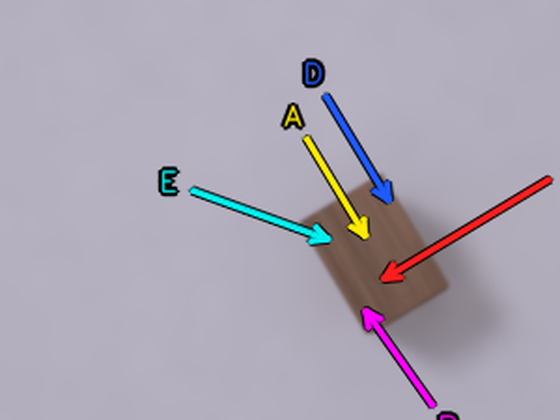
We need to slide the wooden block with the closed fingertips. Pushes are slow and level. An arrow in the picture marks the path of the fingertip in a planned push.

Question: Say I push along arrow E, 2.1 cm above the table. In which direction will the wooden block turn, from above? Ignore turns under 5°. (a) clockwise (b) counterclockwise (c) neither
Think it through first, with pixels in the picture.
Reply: The push goes from (192, 190) to (327, 239).
In the picture, it goes mostly right.
The center of mass is at (378, 258). Projected to the push's height, it's at (375, 255).
The push's line passes through the center of mass.
Pushing right, through the center of mass, slides it with almost no turn.
Answer: c
